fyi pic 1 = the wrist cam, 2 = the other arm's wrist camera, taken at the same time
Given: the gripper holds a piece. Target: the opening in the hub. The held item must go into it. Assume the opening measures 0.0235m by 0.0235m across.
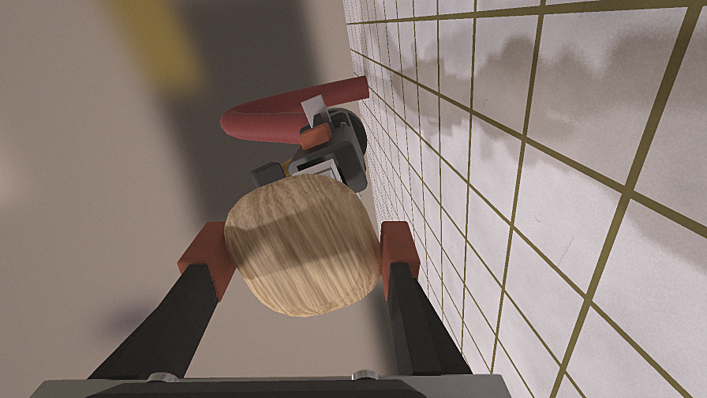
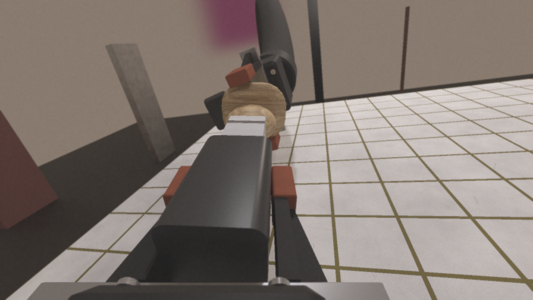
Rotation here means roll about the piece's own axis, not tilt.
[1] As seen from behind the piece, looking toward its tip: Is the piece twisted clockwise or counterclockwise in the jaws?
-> counterclockwise
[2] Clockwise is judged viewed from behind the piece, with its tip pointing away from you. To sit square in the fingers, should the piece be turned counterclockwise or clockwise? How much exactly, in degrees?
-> clockwise, 21 deg
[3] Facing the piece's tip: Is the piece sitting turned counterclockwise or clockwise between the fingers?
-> clockwise
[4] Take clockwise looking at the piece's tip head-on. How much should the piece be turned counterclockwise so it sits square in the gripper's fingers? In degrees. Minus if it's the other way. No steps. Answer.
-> 21
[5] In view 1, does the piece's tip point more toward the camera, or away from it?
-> away
